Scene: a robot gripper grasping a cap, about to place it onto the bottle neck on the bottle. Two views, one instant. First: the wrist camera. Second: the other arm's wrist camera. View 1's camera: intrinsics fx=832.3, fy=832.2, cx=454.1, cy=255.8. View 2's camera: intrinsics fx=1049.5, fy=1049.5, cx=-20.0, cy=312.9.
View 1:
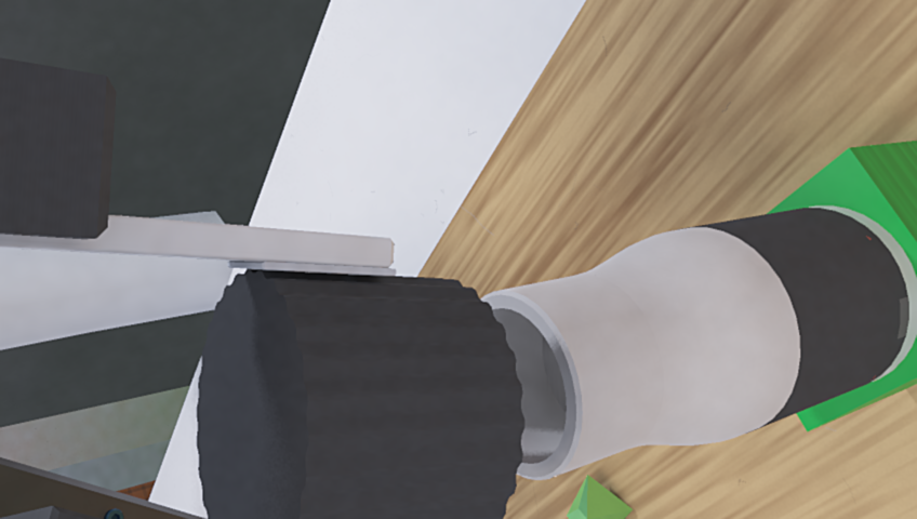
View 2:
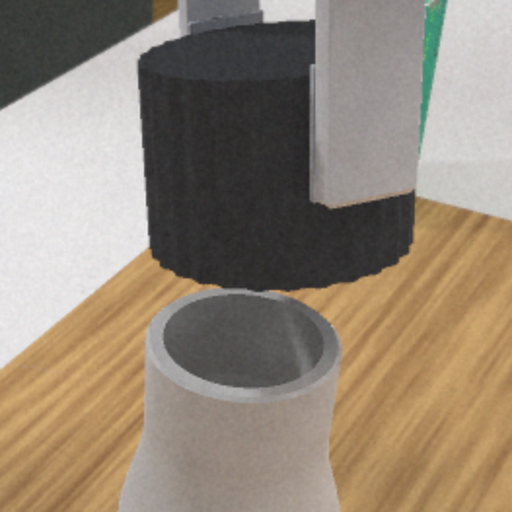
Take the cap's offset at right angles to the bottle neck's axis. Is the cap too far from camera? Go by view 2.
Yes

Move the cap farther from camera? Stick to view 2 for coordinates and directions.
No

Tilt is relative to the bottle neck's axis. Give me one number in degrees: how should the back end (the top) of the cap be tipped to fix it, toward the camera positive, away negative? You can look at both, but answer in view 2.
+9°

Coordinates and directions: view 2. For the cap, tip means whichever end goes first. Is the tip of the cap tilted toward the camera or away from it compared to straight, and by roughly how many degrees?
Toward the camera, 9°

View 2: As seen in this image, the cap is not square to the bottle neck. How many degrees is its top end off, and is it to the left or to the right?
6 degrees, to the left

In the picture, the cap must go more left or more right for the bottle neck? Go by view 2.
More left

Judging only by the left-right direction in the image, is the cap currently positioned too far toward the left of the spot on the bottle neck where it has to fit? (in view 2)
No

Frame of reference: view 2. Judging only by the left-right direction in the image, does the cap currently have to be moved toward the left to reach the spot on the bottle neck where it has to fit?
Yes
